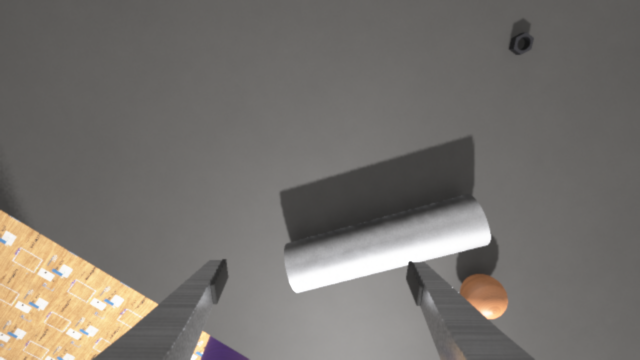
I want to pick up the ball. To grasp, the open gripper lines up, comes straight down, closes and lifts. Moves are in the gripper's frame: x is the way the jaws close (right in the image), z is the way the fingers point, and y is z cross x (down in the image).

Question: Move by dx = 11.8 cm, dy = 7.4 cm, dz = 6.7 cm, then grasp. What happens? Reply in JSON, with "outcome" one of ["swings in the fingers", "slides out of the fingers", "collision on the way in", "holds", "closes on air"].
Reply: {"outcome": "holds"}

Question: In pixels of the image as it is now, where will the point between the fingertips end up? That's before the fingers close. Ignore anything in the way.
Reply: (484, 295)

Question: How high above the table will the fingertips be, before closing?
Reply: 1.6 cm

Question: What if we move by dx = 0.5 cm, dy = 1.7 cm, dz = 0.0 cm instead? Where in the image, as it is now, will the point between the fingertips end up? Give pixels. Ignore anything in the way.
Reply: (328, 301)
